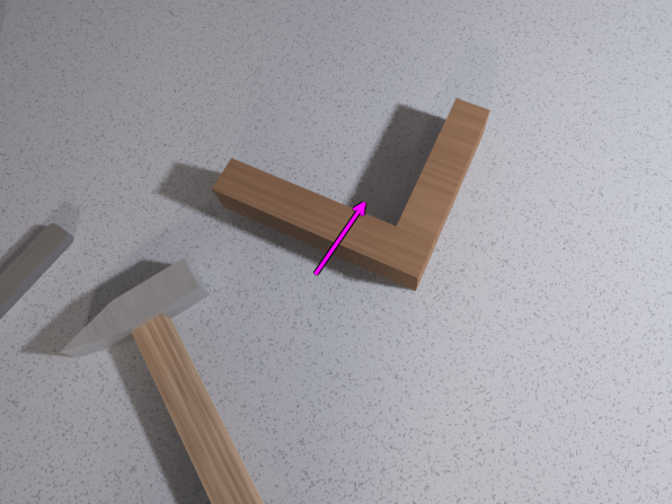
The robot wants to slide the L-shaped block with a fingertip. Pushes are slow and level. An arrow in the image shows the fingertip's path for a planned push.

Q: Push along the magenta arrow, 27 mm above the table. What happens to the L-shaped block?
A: It slides along with almost no turn.
